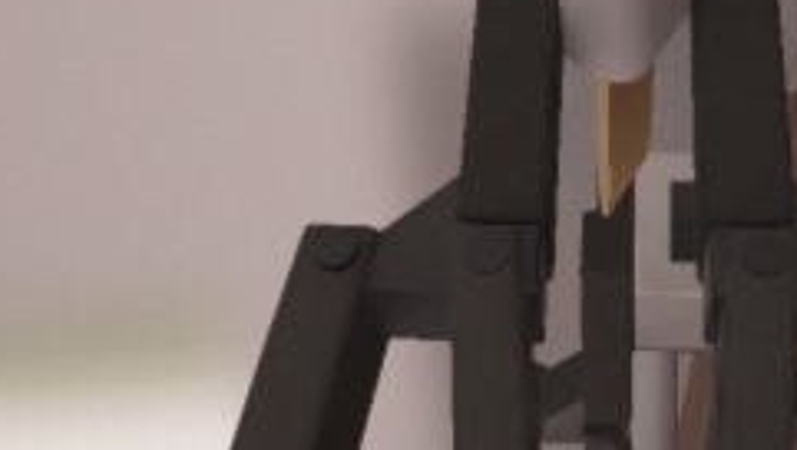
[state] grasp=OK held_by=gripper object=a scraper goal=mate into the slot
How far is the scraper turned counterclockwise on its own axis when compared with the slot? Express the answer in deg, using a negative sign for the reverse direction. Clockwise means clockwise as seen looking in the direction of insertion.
-29
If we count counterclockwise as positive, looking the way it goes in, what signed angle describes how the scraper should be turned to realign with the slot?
29°
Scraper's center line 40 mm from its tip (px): [627, 30]
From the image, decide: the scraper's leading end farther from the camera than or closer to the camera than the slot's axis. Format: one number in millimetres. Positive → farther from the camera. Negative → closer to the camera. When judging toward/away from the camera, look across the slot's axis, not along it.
-4
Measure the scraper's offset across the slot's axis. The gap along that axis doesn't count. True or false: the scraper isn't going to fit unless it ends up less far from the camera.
False
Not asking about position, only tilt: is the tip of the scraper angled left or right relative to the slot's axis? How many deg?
0 degrees
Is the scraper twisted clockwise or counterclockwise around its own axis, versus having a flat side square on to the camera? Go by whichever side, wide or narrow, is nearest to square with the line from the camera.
Clockwise
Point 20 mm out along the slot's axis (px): [690, 162]
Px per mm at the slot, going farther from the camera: 5.4
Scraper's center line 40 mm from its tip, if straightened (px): [626, 30]
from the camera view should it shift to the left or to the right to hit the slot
to the right
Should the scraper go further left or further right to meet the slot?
right
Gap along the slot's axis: 19 mm
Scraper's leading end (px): [625, 184]
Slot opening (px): [684, 220]
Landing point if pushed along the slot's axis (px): [625, 239]
